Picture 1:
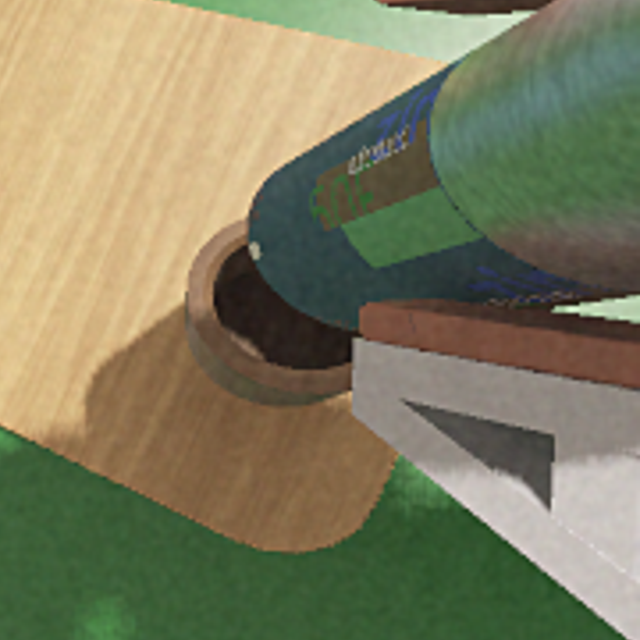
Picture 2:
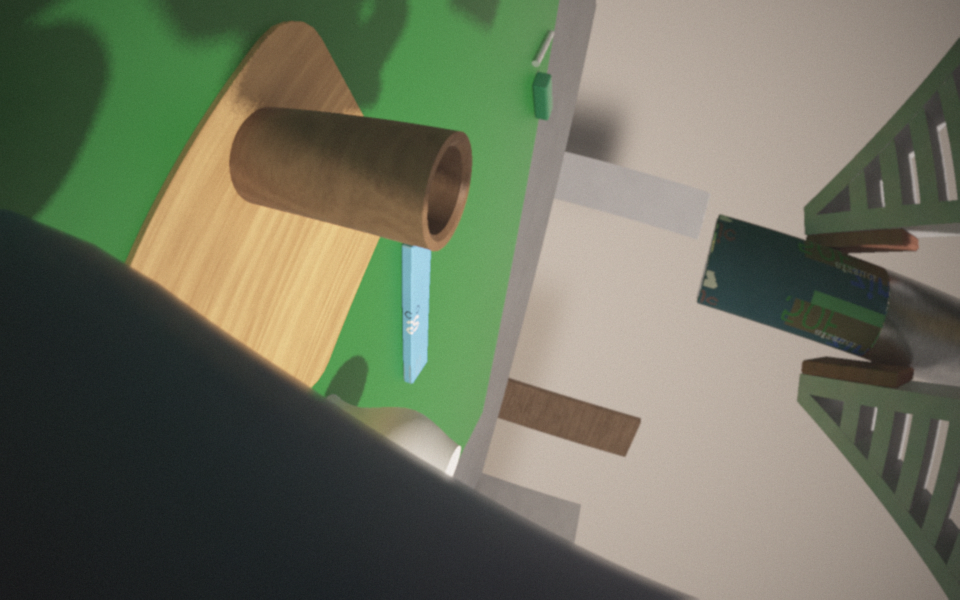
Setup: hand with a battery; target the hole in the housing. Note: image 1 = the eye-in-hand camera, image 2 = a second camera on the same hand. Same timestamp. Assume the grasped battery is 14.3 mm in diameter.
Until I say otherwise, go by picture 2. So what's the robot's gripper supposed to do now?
Tilt the battery's tail end 13 degrees away from the camera, pivoting on its leading end. Move the battery 1 mm down in the image. Then push it straight in.
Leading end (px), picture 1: (357, 238)
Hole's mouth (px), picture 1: (297, 299)
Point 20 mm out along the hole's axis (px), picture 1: (316, 273)
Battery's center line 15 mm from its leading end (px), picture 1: (463, 200)
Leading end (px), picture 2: (706, 258)
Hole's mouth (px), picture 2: (449, 191)
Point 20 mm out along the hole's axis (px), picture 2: (568, 221)
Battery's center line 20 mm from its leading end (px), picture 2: (823, 295)
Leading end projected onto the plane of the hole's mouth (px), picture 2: (449, 187)
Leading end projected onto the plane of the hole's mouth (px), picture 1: (303, 304)
